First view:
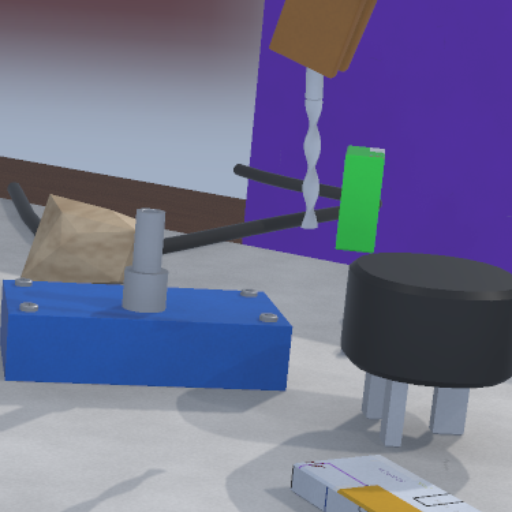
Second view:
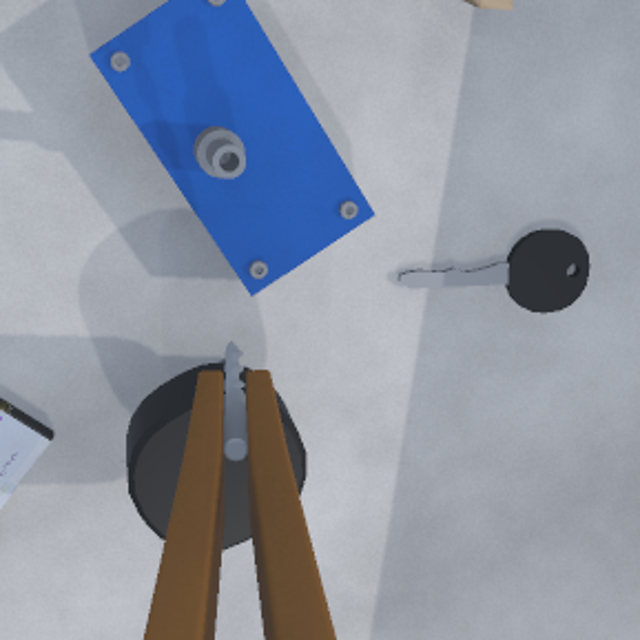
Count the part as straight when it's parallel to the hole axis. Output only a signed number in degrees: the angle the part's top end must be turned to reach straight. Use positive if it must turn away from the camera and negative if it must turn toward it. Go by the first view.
6
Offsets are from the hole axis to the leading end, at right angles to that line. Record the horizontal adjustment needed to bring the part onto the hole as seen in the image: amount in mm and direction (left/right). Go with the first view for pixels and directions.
41.2 mm left
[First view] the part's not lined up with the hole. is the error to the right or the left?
to the right
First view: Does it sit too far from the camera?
No.
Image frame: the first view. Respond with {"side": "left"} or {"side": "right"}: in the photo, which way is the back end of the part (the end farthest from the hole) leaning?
{"side": "left"}
